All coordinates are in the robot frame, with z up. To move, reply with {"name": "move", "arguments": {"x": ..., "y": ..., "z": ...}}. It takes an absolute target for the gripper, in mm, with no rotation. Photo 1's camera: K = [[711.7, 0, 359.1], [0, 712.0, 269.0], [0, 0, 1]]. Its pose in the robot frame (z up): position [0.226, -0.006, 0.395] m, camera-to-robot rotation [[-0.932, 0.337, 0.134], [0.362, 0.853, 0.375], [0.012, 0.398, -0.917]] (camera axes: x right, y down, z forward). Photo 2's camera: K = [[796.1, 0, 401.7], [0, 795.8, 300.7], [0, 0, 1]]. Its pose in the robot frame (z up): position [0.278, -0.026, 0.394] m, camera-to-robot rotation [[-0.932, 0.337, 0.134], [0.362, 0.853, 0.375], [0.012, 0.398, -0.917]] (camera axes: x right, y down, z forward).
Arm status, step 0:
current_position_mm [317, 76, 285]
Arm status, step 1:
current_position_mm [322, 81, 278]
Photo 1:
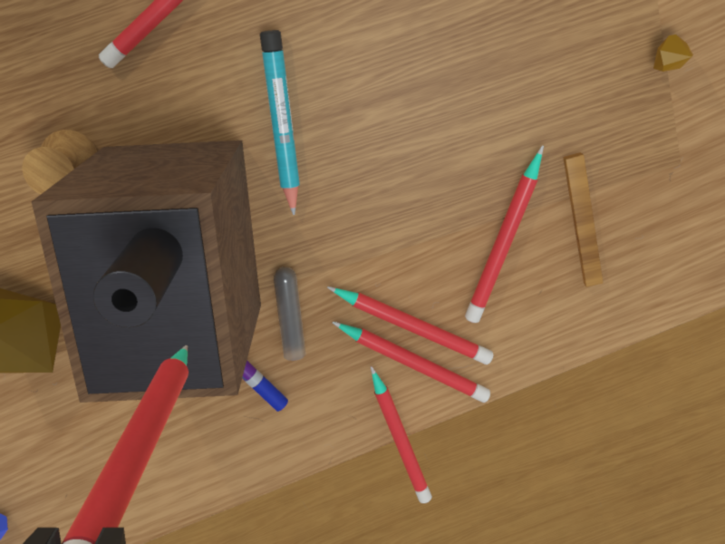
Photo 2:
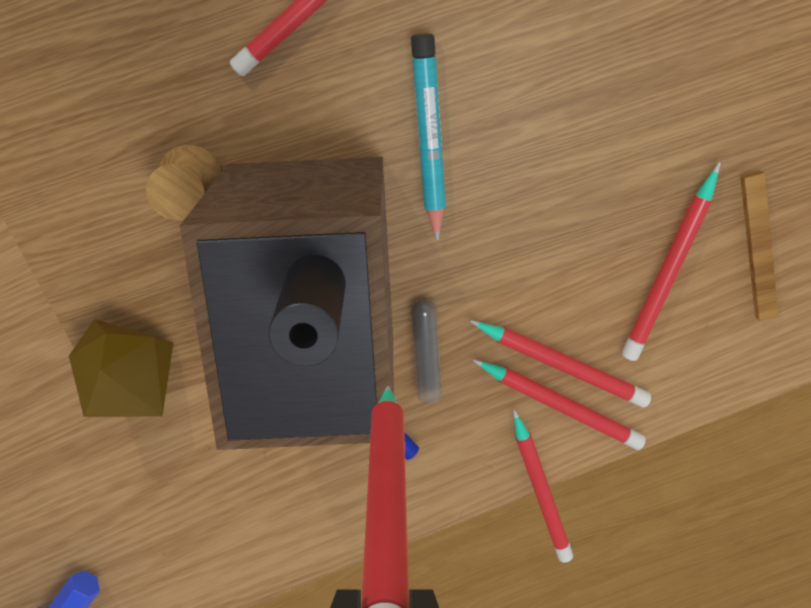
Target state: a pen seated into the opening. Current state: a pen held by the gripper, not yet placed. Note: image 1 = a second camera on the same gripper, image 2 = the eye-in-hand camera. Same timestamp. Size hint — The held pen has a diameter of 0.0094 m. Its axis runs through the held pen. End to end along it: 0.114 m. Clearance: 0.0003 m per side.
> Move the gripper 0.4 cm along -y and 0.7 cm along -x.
{"name": "move", "arguments": {"x": 315, "y": 77, "z": 278}}
